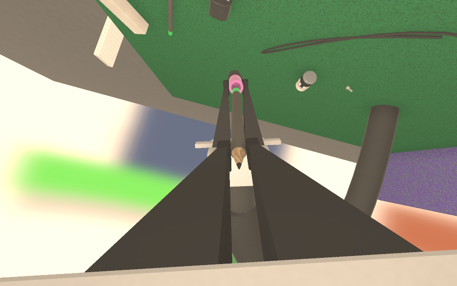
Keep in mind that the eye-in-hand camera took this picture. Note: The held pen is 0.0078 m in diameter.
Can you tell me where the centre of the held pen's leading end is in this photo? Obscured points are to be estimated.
(236, 91)
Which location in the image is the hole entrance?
(236, 87)
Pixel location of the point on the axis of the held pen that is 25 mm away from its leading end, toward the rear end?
(236, 98)
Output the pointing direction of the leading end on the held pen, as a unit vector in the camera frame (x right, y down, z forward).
[0.02, -0.47, 0.88]
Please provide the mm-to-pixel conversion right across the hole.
0.9
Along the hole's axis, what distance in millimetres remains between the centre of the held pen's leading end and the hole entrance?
Can't tell exactly from nearly end-on: roughly 7 to 33 mm. A look from the side would settle it.
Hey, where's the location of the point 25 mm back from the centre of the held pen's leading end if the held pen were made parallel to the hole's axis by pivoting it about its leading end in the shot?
(237, 97)
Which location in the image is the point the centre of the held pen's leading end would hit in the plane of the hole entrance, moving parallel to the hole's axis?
(235, 85)
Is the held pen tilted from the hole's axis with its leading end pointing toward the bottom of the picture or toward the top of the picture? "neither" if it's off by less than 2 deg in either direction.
neither
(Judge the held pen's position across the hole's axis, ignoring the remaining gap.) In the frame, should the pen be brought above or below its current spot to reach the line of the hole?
Below
